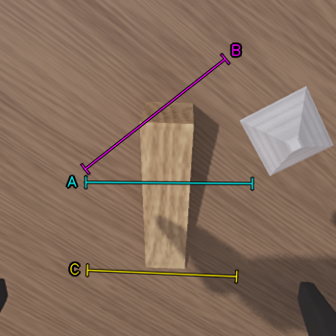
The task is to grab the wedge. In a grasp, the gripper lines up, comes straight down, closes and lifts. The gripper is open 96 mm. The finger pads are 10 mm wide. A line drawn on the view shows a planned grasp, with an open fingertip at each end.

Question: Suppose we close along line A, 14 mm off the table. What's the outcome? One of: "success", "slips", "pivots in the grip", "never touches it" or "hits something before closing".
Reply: success
